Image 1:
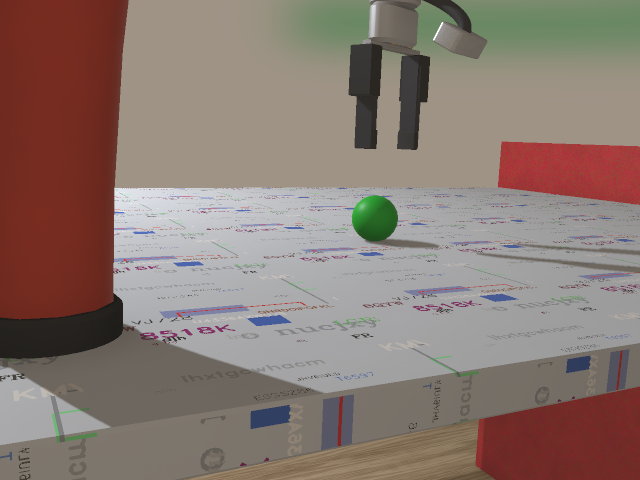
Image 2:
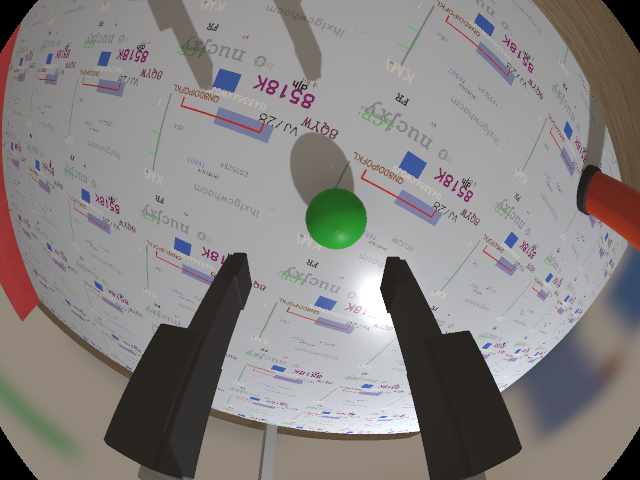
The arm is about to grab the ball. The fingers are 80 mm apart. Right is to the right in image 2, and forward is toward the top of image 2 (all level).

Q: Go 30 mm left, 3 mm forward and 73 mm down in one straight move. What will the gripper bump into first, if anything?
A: The ball
